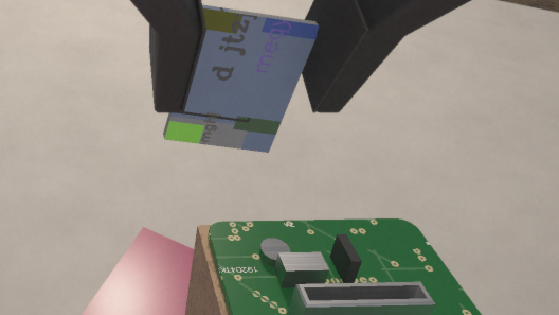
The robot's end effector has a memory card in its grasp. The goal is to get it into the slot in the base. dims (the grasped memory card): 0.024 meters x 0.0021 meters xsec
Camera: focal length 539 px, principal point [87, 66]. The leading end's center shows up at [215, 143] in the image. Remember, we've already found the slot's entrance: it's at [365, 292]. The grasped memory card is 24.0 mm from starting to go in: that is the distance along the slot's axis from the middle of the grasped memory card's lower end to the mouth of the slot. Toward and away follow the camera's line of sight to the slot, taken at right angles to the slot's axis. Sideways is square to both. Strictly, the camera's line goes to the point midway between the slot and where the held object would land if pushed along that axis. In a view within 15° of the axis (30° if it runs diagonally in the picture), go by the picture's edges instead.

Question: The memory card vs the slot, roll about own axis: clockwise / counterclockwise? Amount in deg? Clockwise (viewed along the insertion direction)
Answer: Clockwise, 1.3°
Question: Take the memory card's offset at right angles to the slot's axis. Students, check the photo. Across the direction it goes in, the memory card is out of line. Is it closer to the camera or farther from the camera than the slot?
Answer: Farther
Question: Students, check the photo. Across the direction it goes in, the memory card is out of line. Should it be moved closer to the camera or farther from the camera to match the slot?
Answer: Closer
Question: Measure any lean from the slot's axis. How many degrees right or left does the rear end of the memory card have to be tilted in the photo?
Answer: 8.1° left.
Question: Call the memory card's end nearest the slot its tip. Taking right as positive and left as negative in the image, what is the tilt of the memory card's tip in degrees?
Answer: -8.1°
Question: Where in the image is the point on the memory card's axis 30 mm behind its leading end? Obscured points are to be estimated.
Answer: [257, 24]
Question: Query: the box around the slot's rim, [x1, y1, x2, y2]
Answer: [303, 285, 427, 300]
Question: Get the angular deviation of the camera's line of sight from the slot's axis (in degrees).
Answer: 44.2°
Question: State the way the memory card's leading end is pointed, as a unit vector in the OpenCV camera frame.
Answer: [-0.16, 0.85, 0.50]
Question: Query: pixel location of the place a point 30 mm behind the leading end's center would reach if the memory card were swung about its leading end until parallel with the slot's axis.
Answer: [233, 22]
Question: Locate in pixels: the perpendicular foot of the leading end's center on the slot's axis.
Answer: [397, 210]
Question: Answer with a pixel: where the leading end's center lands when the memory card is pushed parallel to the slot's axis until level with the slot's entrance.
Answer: [204, 221]
